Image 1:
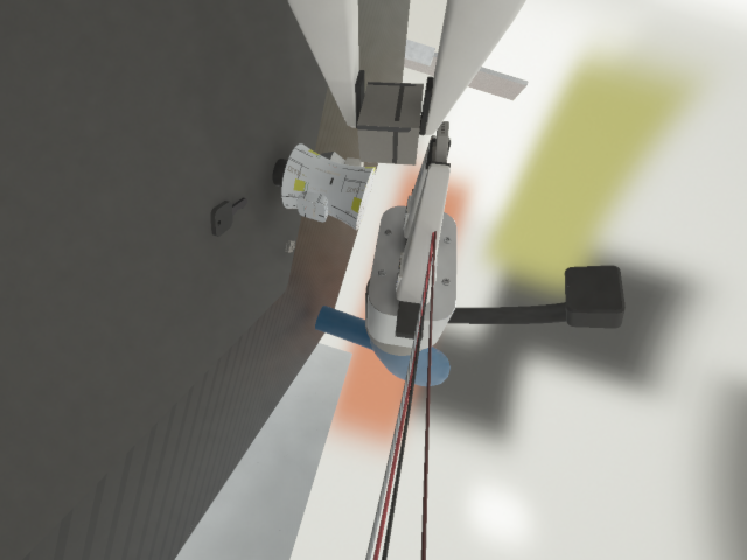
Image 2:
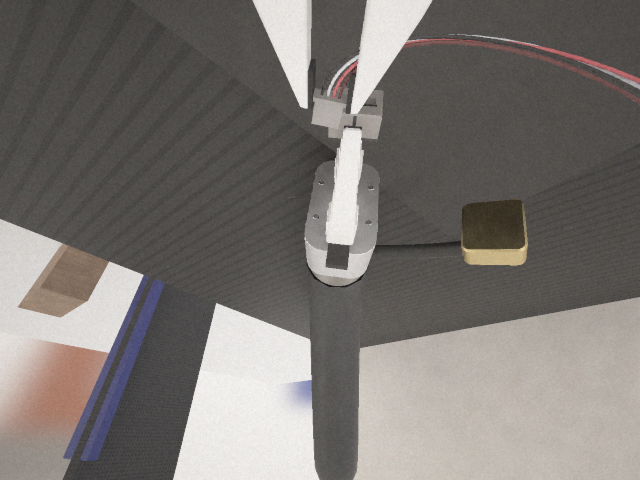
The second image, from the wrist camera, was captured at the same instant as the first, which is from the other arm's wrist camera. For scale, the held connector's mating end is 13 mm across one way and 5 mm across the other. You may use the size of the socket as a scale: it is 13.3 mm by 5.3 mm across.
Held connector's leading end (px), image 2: (325, 122)
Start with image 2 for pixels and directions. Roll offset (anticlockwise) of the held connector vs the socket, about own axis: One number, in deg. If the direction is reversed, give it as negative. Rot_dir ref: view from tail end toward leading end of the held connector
0
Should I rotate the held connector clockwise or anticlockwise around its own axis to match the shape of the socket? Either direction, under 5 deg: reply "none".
none
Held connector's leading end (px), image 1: (443, 128)
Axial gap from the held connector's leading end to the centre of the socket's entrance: 2.0 mm
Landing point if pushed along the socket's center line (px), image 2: (325, 126)
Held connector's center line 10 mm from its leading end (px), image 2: (328, 105)
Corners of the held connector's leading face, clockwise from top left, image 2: (312, 116), (339, 121), (338, 129), (311, 124)
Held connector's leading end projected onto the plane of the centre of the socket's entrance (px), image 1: (443, 123)
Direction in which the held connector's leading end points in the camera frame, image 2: [-0.13, 0.35, 0.93]
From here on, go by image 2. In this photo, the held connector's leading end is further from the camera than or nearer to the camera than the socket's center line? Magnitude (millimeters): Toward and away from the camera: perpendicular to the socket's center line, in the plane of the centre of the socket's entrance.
20.4 mm nearer
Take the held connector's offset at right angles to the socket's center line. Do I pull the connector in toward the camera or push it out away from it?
Push it out away from the camera, 20.4 mm.
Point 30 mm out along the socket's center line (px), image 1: (388, 201)
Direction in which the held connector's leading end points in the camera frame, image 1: [-0.09, -0.63, -0.77]
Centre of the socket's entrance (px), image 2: (363, 100)
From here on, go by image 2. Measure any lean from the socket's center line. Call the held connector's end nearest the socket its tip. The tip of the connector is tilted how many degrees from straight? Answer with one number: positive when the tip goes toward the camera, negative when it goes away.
-5°
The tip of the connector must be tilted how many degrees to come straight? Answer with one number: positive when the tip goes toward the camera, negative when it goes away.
+5°
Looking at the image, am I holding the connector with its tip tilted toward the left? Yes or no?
Yes
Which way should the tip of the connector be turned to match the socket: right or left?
Right
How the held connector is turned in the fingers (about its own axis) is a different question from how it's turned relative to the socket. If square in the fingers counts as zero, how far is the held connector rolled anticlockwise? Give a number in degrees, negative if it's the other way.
0
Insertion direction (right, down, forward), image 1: [-0.03, -0.49, -0.87]
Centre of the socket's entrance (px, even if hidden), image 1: (389, 147)
